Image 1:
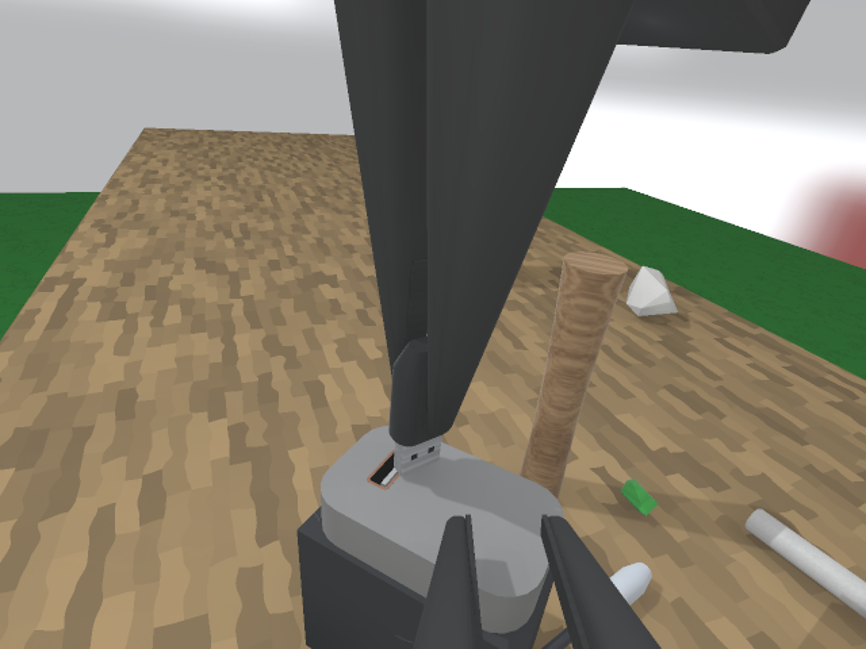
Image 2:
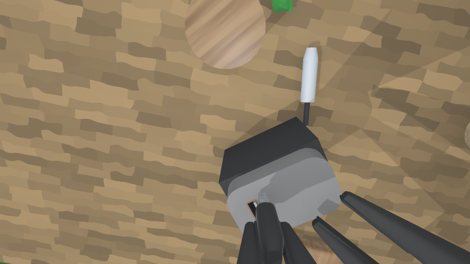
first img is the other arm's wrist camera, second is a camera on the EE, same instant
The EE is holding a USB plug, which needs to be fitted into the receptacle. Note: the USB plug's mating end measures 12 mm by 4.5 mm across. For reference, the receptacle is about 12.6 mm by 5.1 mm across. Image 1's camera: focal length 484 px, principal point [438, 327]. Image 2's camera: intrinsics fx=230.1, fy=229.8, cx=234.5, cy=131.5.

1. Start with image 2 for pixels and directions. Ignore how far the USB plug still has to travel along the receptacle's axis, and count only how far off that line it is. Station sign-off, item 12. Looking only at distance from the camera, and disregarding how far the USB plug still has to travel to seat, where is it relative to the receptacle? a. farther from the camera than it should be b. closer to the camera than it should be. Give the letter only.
b
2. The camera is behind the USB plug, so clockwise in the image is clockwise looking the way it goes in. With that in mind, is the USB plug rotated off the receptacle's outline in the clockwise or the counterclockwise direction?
It's rotated off in the clockwise direction.
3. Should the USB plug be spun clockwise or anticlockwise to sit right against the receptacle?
anticlockwise
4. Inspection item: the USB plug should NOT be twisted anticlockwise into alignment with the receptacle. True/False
False
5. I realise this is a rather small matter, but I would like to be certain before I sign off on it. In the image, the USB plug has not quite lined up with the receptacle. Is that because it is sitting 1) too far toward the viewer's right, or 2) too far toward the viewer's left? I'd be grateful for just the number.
1
